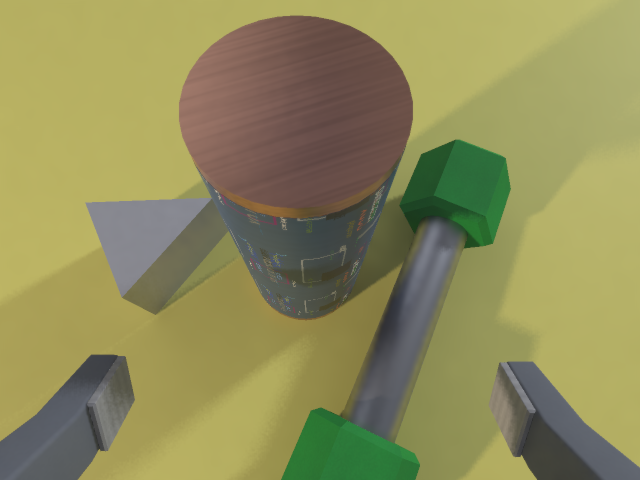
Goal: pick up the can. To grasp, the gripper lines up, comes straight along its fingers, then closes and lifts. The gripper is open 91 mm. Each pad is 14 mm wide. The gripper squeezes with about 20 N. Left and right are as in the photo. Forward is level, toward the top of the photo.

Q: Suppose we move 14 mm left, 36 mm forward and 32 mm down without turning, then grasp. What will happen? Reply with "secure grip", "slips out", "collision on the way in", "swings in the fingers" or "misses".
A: slips out

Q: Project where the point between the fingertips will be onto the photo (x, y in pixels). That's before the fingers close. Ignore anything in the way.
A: (273, 275)

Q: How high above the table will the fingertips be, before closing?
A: 69 mm
